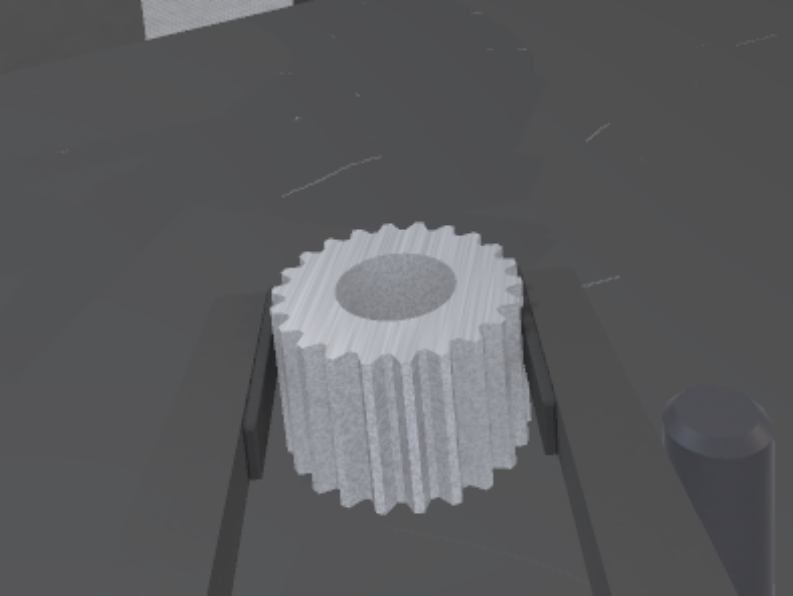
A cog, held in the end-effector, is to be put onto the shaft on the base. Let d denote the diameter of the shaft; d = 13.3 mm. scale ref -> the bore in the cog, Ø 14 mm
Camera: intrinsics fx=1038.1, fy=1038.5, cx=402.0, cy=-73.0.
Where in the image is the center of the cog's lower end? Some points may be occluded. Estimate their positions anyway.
(408, 420)
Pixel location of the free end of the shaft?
(716, 410)
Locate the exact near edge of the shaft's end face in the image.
(723, 437)
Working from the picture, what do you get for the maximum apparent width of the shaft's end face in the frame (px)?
85 px
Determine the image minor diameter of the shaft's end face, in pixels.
51 px
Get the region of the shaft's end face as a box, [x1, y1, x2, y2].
[674, 384, 759, 437]
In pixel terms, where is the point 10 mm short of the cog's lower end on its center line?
(401, 345)
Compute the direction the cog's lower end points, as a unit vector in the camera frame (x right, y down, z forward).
[0.08, 0.97, 0.21]
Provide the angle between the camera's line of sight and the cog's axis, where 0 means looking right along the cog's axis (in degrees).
52°
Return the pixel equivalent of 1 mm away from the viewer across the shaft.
5.4
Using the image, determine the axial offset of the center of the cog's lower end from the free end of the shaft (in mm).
5.7 mm
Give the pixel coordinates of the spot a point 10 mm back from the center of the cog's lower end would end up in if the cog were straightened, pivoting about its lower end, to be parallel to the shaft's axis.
(402, 344)
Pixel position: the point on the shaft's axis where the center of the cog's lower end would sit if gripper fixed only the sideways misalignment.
(715, 368)
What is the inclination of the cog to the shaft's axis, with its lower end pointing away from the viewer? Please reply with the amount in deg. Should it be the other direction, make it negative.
1
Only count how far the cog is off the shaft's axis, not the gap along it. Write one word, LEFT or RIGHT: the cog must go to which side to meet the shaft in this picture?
RIGHT
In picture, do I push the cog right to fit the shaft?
Yes
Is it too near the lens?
Yes
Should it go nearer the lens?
No
